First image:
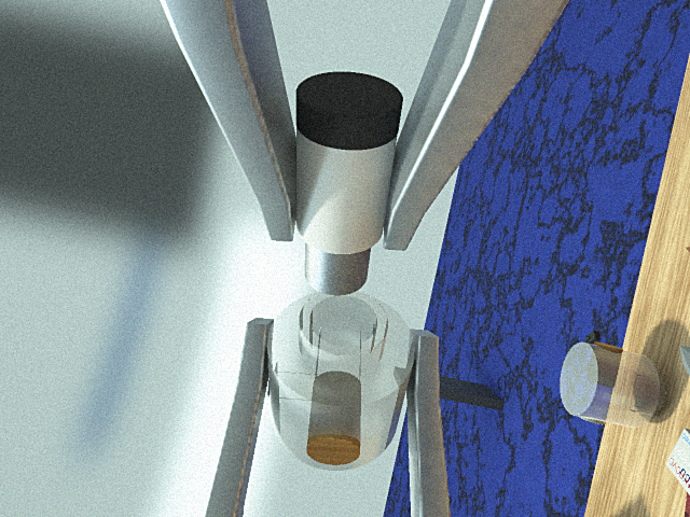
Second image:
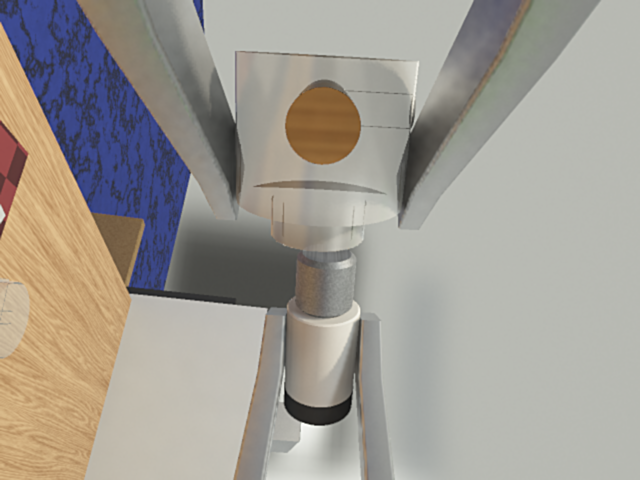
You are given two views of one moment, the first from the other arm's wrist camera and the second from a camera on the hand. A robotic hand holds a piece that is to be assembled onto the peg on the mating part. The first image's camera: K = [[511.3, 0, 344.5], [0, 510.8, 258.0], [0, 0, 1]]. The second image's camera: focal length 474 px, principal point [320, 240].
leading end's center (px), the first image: [343, 319]
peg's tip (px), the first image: [335, 276]
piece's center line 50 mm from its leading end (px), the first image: [336, 395]
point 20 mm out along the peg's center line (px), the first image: [333, 312]
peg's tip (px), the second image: [327, 252]
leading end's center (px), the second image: [317, 234]
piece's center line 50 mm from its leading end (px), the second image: [325, 91]
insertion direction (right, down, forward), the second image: [-0.05, 0.93, 0.35]
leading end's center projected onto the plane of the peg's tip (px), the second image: [315, 263]
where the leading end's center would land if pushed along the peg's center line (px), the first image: [345, 298]
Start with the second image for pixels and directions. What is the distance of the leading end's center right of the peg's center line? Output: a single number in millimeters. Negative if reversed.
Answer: -4.1
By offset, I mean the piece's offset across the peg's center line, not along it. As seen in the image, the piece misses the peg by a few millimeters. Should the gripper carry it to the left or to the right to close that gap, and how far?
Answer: To the right, 4.1 mm
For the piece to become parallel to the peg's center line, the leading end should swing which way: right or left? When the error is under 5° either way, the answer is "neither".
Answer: neither
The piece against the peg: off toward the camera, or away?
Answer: toward the camera
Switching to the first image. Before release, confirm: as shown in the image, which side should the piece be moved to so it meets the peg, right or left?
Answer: Left
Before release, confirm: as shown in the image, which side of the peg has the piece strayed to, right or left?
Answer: Right
